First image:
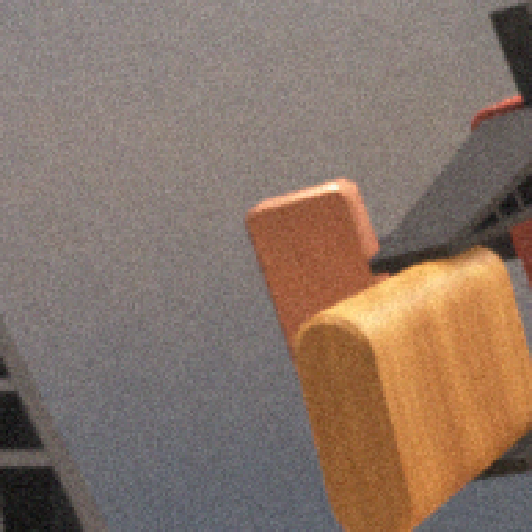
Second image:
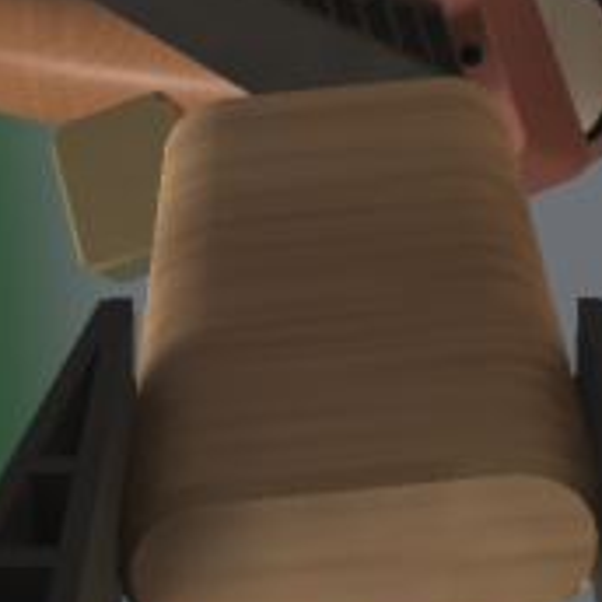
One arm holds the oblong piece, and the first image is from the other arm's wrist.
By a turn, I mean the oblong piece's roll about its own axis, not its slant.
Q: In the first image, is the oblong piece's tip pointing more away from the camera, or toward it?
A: toward

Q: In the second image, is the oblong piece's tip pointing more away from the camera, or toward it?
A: away

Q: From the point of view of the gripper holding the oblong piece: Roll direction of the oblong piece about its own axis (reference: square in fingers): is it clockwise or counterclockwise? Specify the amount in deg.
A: counterclockwise, 6 deg
